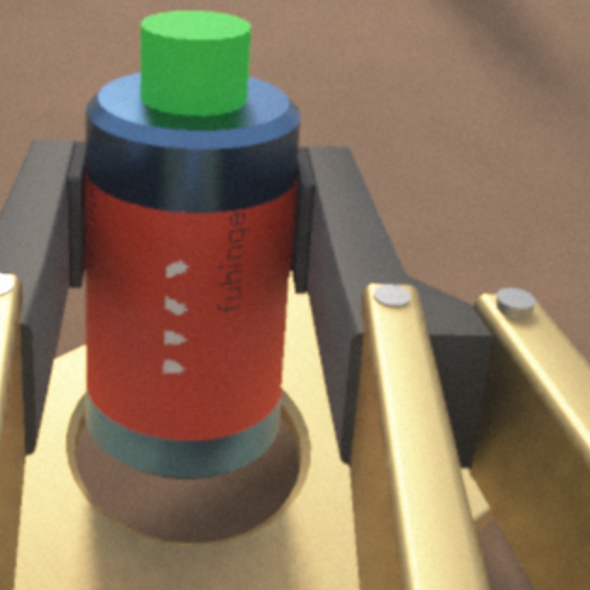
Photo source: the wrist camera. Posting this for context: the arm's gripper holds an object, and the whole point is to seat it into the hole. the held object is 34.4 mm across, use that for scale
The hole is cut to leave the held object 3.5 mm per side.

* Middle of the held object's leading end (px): [182, 423]
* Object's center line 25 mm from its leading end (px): [186, 299]
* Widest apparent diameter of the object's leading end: 170 px
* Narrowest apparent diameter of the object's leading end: 103 px
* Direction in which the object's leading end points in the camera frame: [-0.02, 0.94, 0.33]
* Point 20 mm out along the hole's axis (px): [192, 358]
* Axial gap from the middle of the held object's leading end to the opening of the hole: 0.0047 m
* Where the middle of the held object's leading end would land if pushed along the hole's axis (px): [181, 441]
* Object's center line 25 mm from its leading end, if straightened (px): [187, 319]
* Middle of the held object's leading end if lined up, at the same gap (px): [189, 420]

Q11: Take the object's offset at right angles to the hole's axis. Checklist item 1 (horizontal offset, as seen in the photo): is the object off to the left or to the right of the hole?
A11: Left

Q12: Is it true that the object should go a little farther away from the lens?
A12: Yes

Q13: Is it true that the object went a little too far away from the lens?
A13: No

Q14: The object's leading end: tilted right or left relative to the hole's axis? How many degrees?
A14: 1° right

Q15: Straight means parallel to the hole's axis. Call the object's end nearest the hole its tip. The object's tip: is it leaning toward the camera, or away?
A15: toward

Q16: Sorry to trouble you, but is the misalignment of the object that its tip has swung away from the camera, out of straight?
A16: No
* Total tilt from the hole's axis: 13°
